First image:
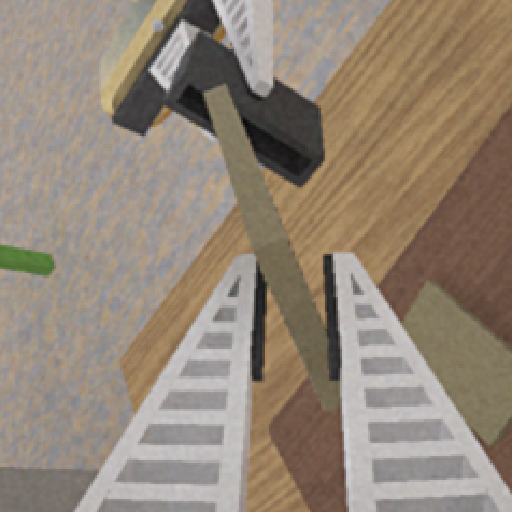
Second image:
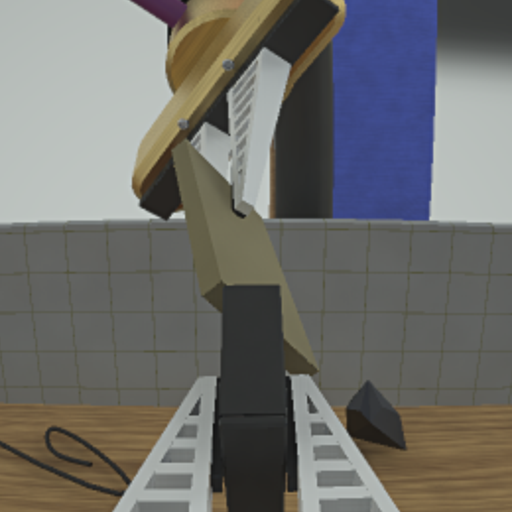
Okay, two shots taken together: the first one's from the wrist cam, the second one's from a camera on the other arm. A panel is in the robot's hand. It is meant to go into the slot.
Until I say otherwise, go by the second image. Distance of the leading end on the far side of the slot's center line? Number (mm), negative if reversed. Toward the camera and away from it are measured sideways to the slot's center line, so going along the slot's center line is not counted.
1.3
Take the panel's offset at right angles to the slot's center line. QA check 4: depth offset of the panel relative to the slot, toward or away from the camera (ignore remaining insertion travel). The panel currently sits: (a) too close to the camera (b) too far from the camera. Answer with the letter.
b
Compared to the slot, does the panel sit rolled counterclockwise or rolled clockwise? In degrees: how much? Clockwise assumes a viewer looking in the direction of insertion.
clockwise, 36°
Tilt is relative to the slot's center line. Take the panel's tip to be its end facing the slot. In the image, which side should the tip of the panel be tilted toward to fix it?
Left
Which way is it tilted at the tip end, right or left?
right
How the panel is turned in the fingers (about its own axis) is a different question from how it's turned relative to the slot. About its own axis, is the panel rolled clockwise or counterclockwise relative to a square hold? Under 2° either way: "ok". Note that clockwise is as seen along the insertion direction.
counterclockwise
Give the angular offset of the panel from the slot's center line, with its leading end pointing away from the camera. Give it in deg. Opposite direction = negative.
-7
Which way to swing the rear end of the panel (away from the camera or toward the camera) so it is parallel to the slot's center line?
toward
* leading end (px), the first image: (242, 153)
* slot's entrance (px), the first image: (245, 131)
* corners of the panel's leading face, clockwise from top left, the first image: (203, 92), (225, 83), (277, 210), (257, 218)
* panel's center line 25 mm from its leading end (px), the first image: (256, 191)
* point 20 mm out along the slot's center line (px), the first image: (241, 163)
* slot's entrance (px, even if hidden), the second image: (253, 357)
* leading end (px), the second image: (264, 336)
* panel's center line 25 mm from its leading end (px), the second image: (247, 280)
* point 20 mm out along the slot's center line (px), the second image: (252, 300)
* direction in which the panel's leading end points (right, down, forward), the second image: [0.16, 0.64, -0.76]
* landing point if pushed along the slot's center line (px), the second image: (265, 360)
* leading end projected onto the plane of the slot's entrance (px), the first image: (243, 141)
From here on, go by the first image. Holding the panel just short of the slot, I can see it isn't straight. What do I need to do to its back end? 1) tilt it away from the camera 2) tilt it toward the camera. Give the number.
1
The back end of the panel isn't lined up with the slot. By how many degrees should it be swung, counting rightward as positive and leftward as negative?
-11°
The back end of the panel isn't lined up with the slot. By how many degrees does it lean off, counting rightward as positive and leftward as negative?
+11°
